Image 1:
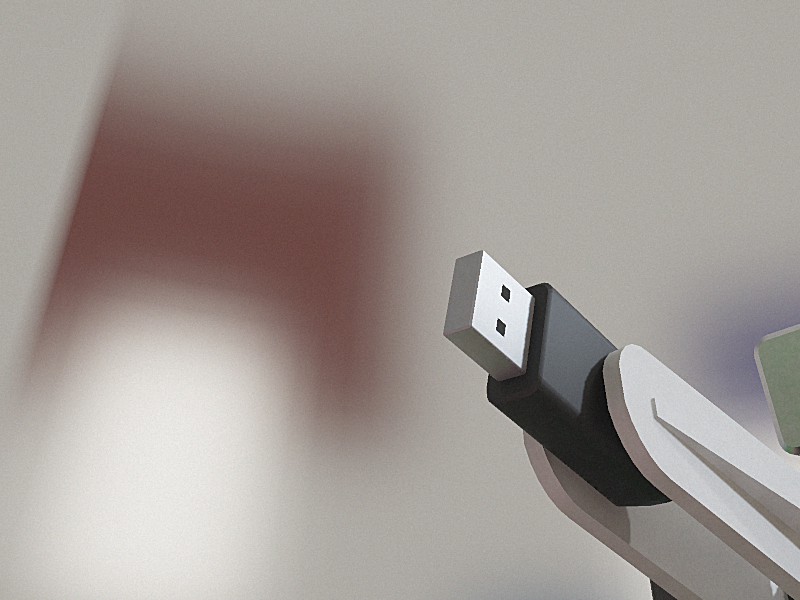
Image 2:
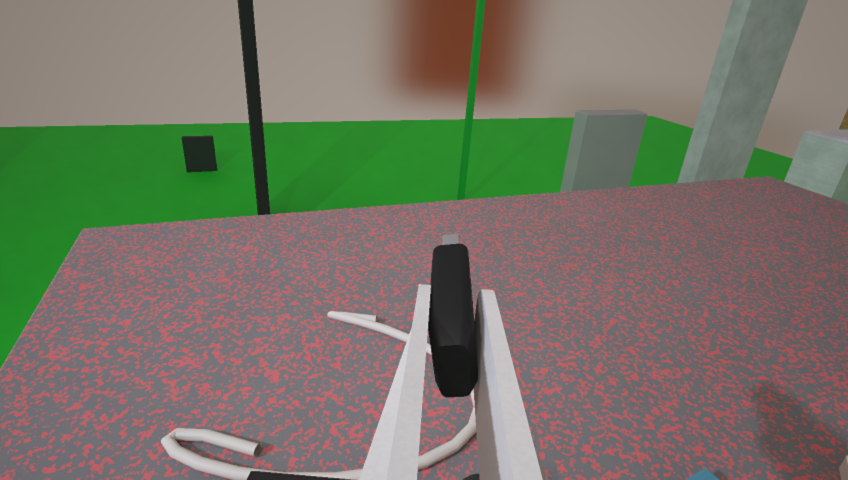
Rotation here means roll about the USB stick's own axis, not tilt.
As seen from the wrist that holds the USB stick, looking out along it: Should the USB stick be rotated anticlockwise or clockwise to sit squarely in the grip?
clockwise
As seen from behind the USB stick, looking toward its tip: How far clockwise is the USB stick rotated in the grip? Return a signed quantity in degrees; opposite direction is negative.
-10
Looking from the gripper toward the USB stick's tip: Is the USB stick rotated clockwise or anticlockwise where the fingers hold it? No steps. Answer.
anticlockwise
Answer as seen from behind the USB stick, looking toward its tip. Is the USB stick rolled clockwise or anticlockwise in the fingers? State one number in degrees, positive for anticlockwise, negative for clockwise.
10
